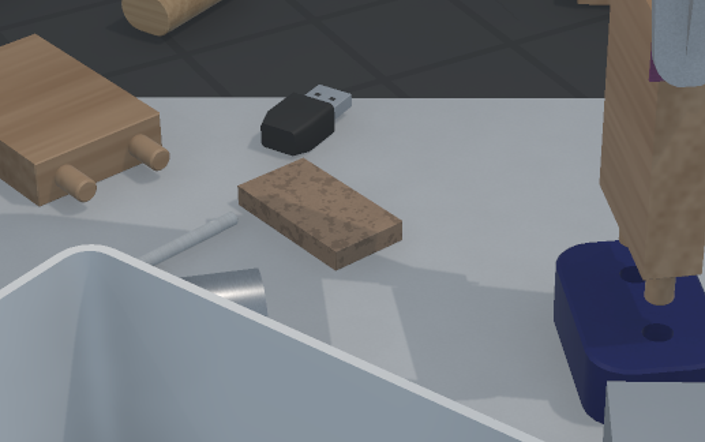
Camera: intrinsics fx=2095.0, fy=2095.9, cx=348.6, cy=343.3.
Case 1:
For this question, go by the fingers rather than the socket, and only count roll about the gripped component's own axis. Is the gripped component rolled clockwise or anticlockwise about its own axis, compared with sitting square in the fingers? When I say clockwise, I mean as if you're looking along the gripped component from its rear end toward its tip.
Anticlockwise

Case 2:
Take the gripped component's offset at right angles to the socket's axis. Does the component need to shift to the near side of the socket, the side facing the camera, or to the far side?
near

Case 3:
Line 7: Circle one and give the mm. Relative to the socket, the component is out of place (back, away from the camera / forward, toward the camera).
Back, away from the camera, 2.3 mm

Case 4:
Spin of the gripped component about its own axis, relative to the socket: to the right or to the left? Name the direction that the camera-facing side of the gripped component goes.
Right

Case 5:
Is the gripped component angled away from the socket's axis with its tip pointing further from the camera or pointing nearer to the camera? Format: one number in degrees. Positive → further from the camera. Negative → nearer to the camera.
0.1

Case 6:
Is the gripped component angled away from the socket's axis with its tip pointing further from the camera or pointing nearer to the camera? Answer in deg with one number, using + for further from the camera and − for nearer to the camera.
0.1
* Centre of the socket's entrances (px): (646, 303)
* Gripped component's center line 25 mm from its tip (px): (652, 184)
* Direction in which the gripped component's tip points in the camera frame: [0.02, 0.81, 0.59]
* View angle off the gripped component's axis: 56.2°

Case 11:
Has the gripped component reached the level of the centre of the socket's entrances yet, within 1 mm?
No
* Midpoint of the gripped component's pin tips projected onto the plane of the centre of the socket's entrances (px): (643, 297)
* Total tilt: 0.1°
